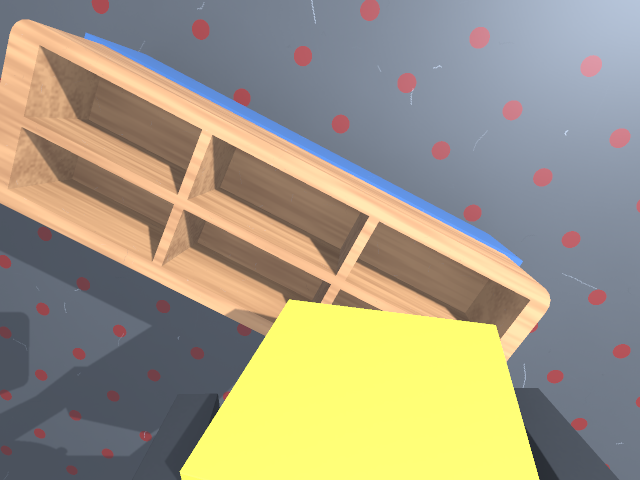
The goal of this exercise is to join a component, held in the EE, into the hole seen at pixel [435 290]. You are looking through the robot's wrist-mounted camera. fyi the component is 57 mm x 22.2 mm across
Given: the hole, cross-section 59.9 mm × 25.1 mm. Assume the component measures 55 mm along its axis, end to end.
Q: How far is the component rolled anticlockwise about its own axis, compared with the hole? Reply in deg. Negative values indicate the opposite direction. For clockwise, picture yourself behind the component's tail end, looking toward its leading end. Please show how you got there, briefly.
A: Across its leading end, its midline runs from (291, 329) to (489, 358)
Matched to the hole, that would run from (298, 295) to (470, 392)
So it's rolled about 27° anticlockwise
=> 27
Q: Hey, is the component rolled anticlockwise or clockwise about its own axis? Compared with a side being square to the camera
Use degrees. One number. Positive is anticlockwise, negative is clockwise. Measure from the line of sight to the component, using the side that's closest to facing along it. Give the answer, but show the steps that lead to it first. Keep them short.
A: Across its leading end, its midline runs from (291, 329) to (489, 358)
Square to the camera, that would run from (291, 322) to (487, 366)
So it's rolled about 5° anticlockwise
=> 5
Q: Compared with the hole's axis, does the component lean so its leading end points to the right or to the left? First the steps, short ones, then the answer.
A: Leading end at (383, 343)
30 mm back along its center line: (369, 429)
If it were straight, that would be at (392, 419)
The difference has a component of 25.4 px to the left
At about 4.57 px/mm, that's 25.4 / 4.57 = 5.6 mm
Its tail end leans asin(5.6 / 30) = 11° that way, so its leading end points to the right
=> right
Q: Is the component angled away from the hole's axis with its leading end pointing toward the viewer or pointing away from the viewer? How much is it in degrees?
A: toward, 4°
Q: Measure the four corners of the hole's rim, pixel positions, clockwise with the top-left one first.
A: (379, 221), (530, 299), (488, 354), (345, 280)
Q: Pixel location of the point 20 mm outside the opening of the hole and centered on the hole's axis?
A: (448, 316)
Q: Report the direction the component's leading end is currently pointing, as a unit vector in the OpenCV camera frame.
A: [0.26, -0.38, 0.89]
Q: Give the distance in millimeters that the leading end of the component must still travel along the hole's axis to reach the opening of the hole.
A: 28.5 mm
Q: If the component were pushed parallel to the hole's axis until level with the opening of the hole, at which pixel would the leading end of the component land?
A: (379, 300)
